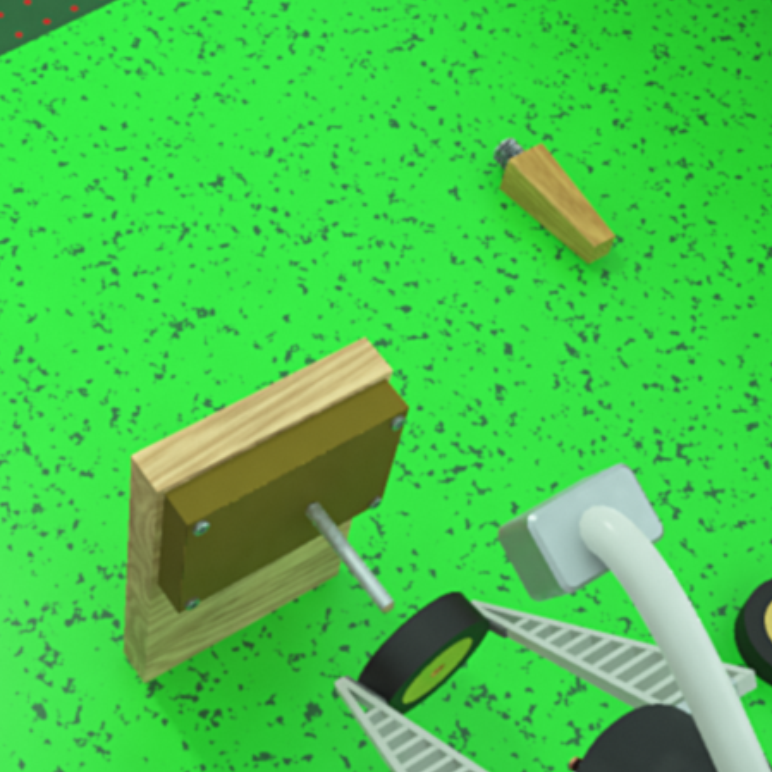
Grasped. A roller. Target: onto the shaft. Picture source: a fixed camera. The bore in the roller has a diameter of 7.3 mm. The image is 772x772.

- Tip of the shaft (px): [390, 609]
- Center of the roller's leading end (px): [408, 640]
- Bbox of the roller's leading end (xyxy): [355, 589, 461, 690]
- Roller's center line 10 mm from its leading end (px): [426, 659]
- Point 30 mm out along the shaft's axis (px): [437, 670]
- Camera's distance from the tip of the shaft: 63.6 cm
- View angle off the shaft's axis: 73°
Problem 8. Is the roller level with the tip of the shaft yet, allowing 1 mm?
No
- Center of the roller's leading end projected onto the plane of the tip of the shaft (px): [388, 614]
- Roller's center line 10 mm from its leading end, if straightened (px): [424, 660]
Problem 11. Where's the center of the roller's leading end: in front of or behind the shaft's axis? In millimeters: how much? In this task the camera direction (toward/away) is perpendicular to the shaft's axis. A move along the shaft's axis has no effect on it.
Hard to tell from this view: somewhere between 2 mm in front and 8 mm behind. I'd look again from closer, or from another side.
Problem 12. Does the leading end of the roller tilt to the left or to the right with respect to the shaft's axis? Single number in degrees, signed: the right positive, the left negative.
-6
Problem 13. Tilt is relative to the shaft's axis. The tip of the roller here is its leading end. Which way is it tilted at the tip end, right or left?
left
